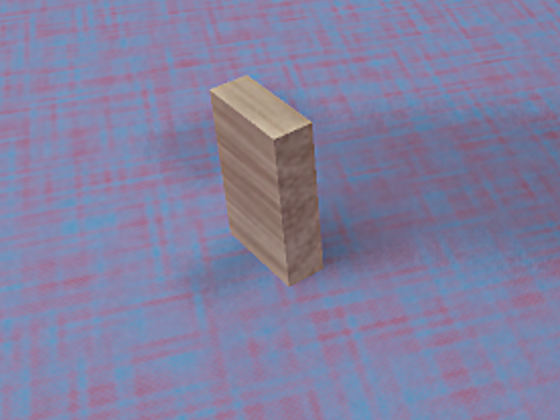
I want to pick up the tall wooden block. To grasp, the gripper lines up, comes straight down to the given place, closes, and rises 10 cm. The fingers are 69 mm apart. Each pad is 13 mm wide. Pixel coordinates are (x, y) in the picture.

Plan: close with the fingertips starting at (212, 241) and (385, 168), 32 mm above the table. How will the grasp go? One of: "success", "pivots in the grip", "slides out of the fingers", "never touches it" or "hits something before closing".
success
